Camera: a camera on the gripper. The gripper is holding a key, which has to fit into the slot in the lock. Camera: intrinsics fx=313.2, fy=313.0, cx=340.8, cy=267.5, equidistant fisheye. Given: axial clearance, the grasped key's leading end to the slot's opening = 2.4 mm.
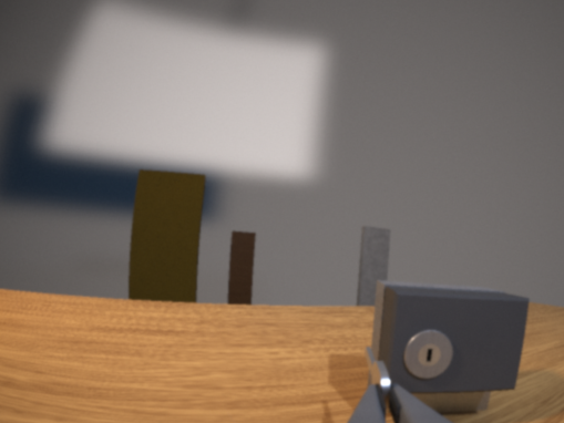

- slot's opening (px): (429, 355)
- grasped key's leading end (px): (366, 350)
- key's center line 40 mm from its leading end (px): (381, 392)
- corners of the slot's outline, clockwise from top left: (427, 348), (432, 348), (430, 361), (426, 361)
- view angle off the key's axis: 29°
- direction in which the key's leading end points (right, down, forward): [-0.09, -0.22, 0.97]
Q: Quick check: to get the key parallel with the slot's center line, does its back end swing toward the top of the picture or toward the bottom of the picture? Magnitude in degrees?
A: up, 11°
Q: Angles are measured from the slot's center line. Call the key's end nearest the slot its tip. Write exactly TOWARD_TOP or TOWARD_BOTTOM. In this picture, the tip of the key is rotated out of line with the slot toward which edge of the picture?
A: TOWARD_TOP
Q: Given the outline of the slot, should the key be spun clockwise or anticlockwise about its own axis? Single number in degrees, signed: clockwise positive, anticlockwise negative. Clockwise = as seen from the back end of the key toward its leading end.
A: 4
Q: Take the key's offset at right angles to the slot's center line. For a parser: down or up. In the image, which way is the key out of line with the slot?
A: up
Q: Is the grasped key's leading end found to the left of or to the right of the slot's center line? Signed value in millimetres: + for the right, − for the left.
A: -35.9
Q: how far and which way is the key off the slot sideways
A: 35.9 mm left
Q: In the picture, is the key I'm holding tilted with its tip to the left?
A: Yes
